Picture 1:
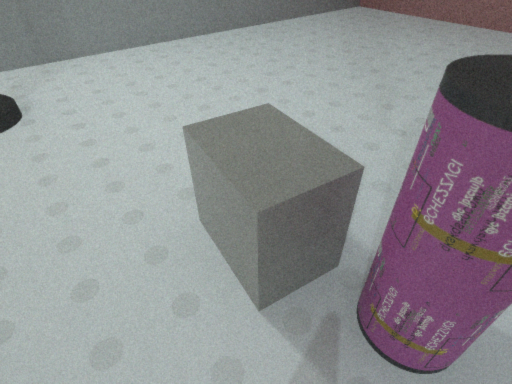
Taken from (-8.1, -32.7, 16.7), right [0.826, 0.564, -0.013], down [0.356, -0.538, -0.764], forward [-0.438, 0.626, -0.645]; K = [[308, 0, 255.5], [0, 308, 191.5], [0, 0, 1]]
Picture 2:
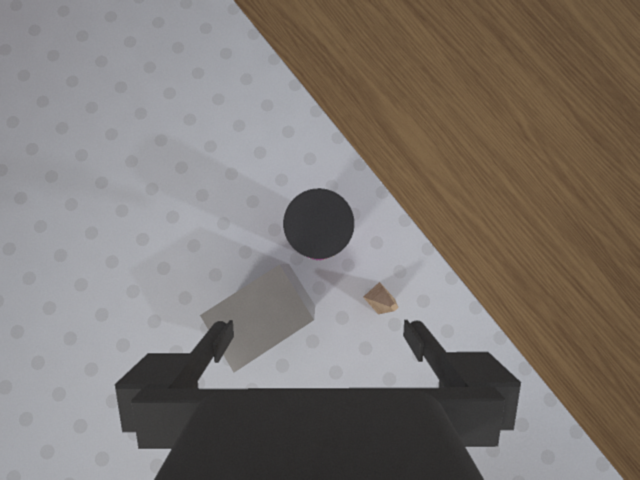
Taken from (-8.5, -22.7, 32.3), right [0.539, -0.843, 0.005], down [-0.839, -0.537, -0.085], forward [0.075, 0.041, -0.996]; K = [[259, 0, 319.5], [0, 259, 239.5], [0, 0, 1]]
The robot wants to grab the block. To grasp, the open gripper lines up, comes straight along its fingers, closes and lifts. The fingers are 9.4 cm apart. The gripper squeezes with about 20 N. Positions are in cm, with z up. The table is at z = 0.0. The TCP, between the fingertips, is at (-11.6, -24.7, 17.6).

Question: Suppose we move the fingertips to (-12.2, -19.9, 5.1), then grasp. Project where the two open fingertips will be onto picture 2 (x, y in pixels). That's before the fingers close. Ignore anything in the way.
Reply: (231, 277) and (321, 277)

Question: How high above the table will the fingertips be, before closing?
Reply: 5.1 cm

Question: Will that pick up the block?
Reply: No
